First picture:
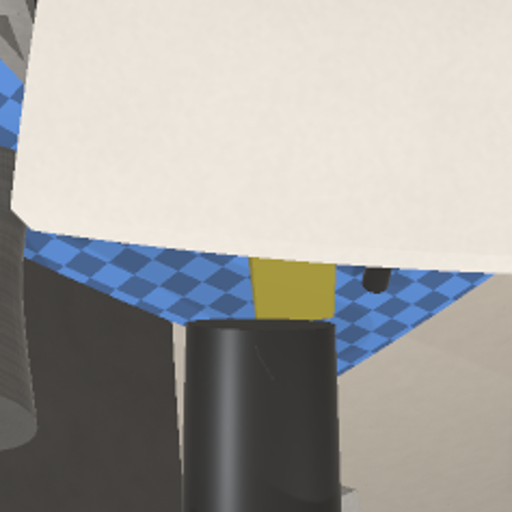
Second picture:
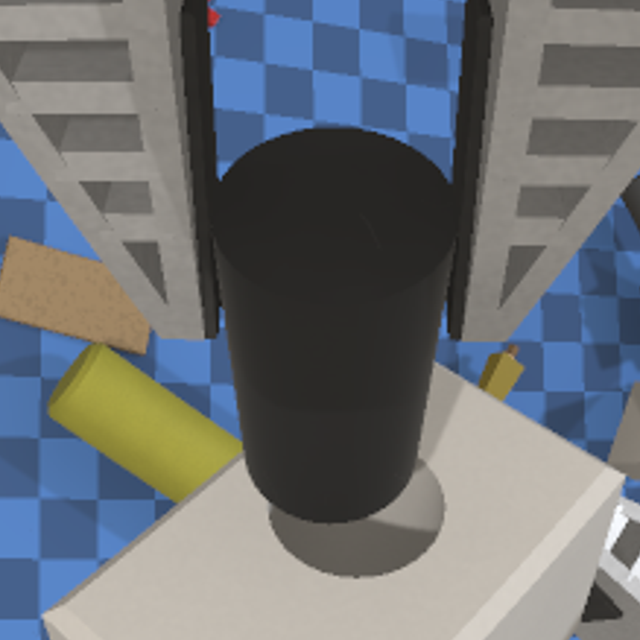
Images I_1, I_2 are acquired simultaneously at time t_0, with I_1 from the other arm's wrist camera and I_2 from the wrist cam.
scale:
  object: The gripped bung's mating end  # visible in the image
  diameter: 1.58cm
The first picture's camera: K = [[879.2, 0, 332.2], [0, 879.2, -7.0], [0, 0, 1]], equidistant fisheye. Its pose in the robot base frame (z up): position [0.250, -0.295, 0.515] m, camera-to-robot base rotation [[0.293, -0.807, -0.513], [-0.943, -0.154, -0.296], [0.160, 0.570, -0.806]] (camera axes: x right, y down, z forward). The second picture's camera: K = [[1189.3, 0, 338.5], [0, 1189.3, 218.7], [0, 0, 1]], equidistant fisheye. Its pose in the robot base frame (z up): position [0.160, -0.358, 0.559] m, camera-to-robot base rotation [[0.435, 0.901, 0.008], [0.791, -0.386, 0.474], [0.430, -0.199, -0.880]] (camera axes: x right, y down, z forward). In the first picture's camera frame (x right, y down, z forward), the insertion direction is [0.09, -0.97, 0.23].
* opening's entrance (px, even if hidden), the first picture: [252, 244]
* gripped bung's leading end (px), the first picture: [260, 324]
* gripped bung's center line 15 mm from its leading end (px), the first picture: [261, 467]
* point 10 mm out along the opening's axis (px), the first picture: [243, 343]
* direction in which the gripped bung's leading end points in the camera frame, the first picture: [0.00, -0.96, 0.29]
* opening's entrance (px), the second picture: [356, 503]
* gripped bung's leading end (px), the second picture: [330, 448]
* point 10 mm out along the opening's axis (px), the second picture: [359, 434]
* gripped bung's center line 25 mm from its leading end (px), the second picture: [333, 254]
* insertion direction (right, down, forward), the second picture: [-0.01, 0.77, 0.64]
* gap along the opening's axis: 8.1 mm
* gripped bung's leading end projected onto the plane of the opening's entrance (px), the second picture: [330, 504]
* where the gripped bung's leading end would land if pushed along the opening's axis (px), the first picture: [268, 245]
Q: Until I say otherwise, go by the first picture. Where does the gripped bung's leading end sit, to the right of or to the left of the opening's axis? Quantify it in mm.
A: right, 1.5 mm
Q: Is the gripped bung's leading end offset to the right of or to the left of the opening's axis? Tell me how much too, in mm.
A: right, 1.5 mm
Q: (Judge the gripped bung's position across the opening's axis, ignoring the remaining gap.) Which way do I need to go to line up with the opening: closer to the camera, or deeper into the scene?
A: Closer to the camera.
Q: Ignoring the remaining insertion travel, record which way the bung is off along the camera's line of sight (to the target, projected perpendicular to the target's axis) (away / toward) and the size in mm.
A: Away, 1.9 mm
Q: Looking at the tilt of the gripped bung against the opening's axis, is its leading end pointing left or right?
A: left
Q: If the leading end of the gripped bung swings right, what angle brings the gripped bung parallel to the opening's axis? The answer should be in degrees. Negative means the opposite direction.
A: 5
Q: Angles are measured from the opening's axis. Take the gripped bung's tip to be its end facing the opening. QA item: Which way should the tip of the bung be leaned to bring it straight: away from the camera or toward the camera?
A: The tip should be leaned 4° toward the camera.
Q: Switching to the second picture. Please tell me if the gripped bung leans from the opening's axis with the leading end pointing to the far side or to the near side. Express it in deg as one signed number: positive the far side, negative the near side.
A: 6
